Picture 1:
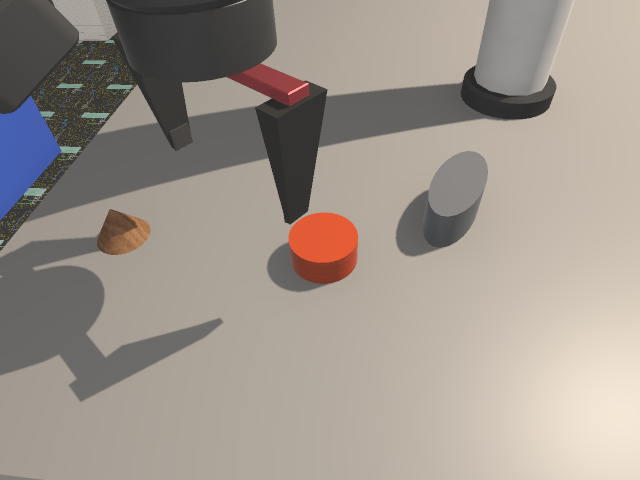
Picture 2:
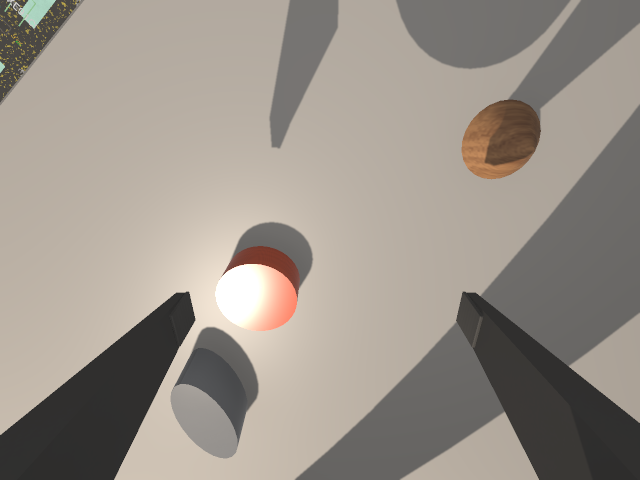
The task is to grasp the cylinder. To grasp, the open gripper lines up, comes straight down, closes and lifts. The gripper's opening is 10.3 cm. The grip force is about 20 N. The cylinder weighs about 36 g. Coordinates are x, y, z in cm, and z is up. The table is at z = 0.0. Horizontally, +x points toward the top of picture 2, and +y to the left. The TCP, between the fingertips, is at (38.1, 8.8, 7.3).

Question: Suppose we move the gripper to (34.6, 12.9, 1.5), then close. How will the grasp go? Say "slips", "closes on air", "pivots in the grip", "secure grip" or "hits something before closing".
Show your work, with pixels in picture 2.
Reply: Open fingertips: (174, 292) and (343, 292)
Their height above the table: 1.5 cm
Way in: clear.
The fingers overlap it by 0.7 cm from their tips.
Width at the pads: 4.7 cm
Once gripped, the pads press on it head-on.
Weight: about 36 g
Center of mass: (260, 288), 0.0 cm horizontally from the middle of where it's gripped
The pads can hold that.
Answer: secure grip

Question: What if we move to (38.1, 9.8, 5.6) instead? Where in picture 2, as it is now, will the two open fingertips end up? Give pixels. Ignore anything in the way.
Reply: (187, 281) and (422, 281)

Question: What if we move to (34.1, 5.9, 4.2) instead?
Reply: (282, 331) and (475, 331)
